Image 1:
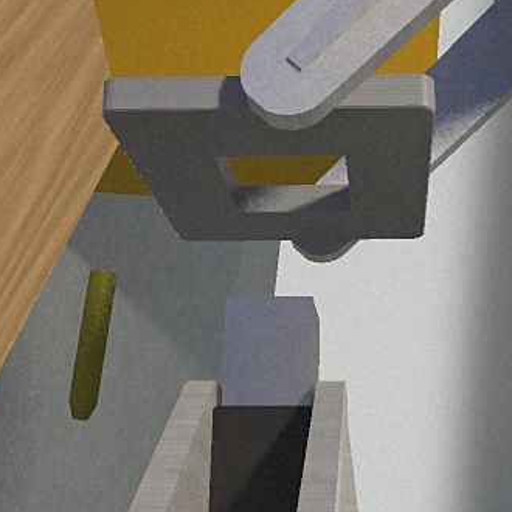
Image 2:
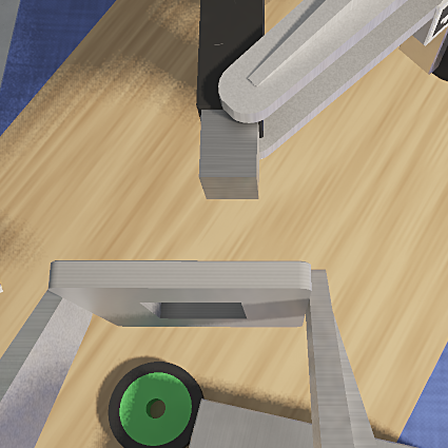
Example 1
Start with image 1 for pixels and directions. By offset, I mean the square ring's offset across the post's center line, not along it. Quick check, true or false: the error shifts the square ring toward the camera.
False

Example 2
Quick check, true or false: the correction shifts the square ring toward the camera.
True

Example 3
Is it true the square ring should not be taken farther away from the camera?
Yes

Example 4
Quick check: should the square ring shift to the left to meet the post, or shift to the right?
It should shift to the left.
